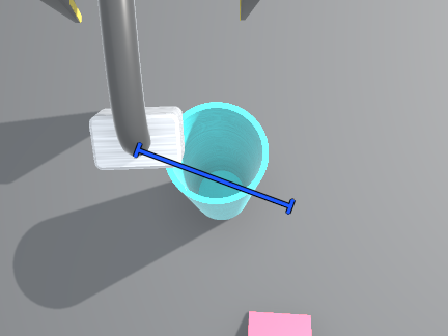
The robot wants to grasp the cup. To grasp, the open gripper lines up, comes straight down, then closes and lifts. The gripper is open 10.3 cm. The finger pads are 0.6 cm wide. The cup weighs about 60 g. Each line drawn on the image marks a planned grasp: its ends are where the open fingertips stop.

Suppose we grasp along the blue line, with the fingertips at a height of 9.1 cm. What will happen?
It's held firmly, and lifts cleanly.
